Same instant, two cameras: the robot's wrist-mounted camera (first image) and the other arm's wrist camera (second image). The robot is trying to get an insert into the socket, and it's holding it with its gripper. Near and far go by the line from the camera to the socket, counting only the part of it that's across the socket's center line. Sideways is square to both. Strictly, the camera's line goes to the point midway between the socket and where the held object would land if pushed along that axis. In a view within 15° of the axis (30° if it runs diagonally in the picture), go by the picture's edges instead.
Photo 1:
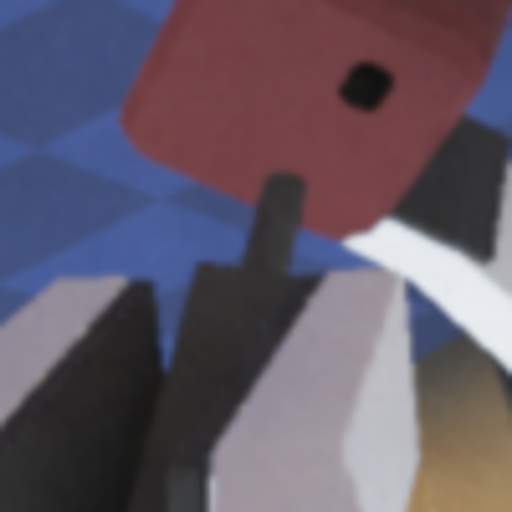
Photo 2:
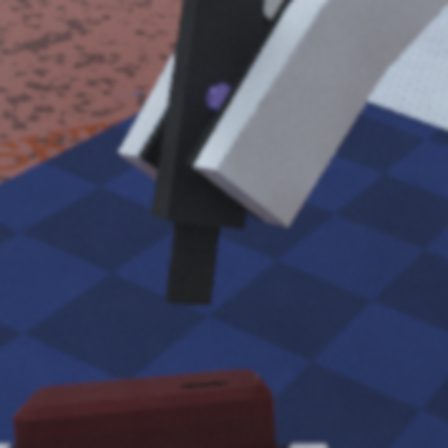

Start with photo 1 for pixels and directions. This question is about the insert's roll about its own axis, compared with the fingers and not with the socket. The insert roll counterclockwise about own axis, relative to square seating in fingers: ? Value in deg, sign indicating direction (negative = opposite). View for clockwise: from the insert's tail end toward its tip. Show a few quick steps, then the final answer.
Across its tip, its midline runs from (261, 194) to (305, 201)
Square in the fingers, that would run from (262, 198) to (305, 197)
So it's rolled about 17° clockwise
Final answer: -17
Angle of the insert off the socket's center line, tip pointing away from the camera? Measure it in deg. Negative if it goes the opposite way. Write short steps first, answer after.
If it were straight, the insert would be seen about 58° from end-on
It's seen about 49° from end-on
Its tail end leans 58 - 49 = 9° closer to the camera, so its tip points farther from the camera
Final answer: 9
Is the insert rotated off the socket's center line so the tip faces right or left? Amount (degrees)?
Left, 7 degrees
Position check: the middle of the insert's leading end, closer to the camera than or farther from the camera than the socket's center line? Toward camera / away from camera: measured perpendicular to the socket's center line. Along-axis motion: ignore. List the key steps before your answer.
Photo 1: tip at (283, 198), socket at (366, 86)
Photo 2: tip at (188, 303), socket at (204, 384)
Let g be the gap along the axis, d the offset away from photo 1's camera, and s the offset to the right in photo 1
s ≈ -1.9 mm
In photo 1 it looks 8.5 mm out along the axis: 0.81 g + 0.58 d = 8.5
In photo 2 it looks -1.2 mm across the axis (right is positive): -0.99 d + 0.12 s = -1.2
Solving: g = 9.8 mm, d = 1.0 mm
Final answer: Farther
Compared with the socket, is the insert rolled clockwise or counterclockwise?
Counterclockwise
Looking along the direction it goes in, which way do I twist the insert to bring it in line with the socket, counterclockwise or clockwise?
Twist it 15° clockwise.
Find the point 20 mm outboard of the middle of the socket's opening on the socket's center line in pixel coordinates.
(256, 336)
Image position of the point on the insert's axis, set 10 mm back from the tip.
(250, 320)
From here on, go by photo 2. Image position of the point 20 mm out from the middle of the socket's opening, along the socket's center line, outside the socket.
(192, 217)
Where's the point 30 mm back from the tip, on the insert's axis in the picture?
(217, 51)
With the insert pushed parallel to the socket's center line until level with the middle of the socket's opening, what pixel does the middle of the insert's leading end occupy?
(194, 383)
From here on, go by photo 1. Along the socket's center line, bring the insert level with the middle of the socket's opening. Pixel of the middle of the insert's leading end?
(335, 83)
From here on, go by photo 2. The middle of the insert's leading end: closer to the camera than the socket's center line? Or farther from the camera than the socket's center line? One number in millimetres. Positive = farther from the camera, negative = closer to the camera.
1.8
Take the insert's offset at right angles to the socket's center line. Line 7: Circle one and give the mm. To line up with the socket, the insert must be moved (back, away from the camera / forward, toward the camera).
Forward, toward the camera, 1.8 mm
